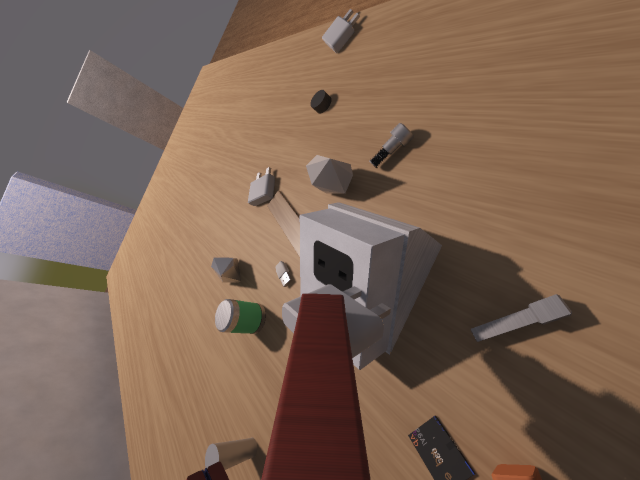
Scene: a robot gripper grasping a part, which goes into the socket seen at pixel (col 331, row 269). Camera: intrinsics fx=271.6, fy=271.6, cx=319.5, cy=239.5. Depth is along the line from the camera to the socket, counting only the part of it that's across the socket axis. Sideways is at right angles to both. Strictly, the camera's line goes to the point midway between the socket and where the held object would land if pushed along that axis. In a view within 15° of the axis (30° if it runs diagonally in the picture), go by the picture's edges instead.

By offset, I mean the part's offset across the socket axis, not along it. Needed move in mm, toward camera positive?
-25 mm

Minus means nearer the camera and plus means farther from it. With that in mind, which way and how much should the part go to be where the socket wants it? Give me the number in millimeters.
+25 mm

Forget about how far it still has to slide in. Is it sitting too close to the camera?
Yes

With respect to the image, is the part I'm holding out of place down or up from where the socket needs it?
down

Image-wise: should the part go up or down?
Up
